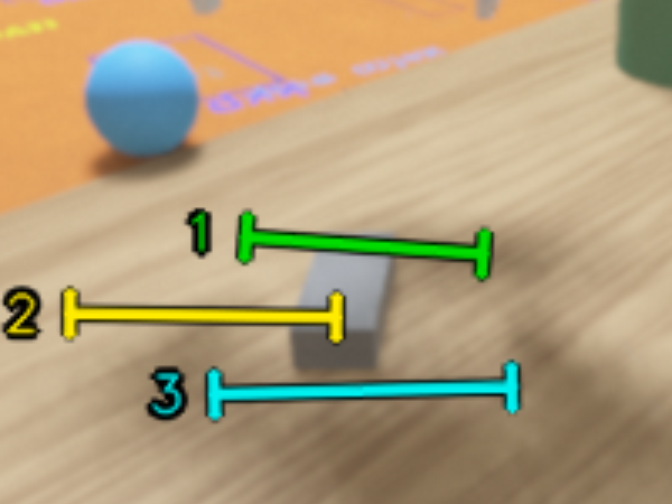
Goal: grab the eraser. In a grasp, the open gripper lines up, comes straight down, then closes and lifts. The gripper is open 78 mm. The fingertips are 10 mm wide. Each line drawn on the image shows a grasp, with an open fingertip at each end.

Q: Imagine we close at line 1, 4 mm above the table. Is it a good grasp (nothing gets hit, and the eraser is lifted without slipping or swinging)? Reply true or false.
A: false
